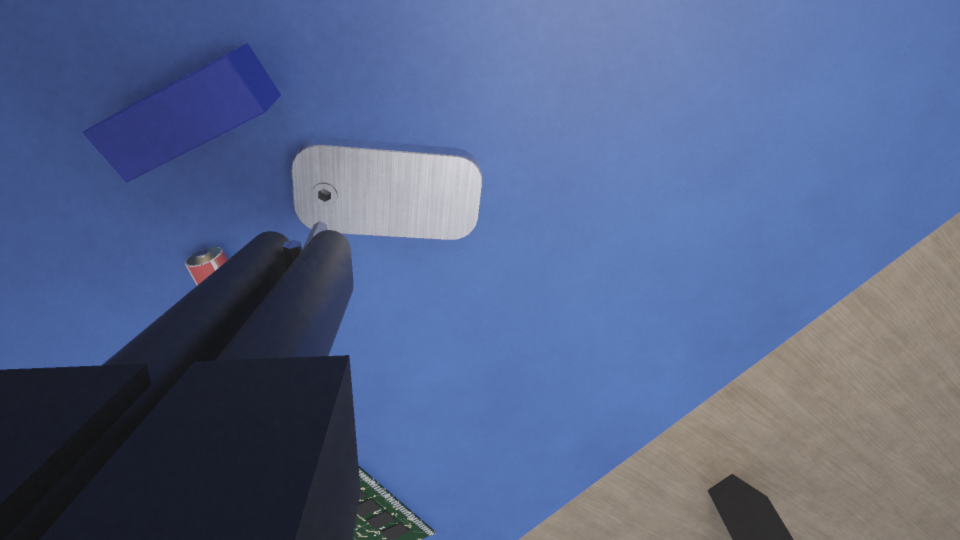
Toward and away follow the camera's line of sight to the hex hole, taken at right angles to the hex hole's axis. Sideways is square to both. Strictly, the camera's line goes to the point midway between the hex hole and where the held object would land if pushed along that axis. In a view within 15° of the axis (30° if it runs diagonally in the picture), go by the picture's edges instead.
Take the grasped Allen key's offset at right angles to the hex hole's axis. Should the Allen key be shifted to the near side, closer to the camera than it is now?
Yes
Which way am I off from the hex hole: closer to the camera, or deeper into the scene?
Deeper into the scene.
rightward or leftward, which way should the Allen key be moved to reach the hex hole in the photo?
leftward
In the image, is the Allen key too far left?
No
